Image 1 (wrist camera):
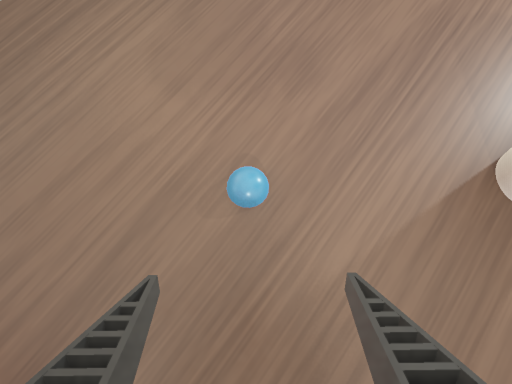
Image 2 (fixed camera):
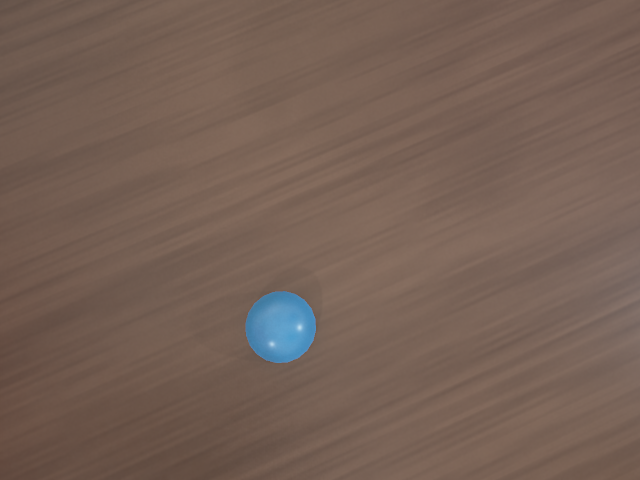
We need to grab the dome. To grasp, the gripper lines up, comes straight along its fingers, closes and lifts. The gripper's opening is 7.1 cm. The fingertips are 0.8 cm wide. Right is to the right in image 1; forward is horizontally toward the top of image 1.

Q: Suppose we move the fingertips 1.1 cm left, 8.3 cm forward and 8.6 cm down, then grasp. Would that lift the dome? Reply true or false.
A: false

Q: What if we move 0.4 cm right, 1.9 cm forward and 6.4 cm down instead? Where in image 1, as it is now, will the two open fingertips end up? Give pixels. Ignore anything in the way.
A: [198, 259] and [321, 257]

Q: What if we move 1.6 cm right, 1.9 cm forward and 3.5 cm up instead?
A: [188, 208] and [423, 205]

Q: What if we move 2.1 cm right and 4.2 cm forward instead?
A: [218, 179] and [385, 178]

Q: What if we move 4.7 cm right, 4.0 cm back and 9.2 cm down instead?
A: [271, 365] and [389, 363]

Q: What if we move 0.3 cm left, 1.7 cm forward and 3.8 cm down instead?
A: [176, 255] and [317, 253]

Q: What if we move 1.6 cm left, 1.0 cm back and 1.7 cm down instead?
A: [129, 311] and [300, 309]

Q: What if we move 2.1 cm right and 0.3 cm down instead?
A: [214, 284] and [397, 281]

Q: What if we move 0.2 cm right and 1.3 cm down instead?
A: [172, 286] and [343, 283]
